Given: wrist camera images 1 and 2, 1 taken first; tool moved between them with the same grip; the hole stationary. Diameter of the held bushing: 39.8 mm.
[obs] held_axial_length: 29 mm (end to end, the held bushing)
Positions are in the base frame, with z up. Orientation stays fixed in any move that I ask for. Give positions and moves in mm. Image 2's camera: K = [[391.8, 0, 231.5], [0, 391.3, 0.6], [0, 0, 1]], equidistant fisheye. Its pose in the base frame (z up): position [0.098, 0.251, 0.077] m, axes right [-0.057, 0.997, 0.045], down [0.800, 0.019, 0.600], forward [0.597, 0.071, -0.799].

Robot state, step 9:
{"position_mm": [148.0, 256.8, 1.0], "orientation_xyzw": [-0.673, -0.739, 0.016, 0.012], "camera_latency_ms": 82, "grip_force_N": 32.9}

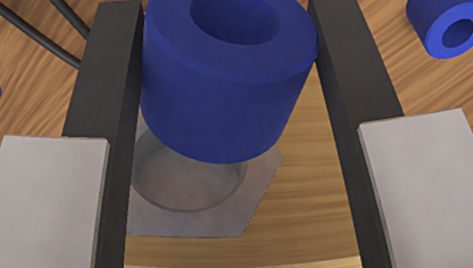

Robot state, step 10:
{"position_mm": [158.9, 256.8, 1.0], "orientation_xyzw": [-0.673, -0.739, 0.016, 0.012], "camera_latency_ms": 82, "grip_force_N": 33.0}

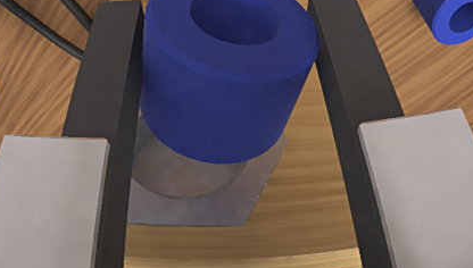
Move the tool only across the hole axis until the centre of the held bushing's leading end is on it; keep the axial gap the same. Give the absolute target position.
[158.9, 247.8, -5.2]
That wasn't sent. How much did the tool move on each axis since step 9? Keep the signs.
[10.9, 0.0, 0.0]
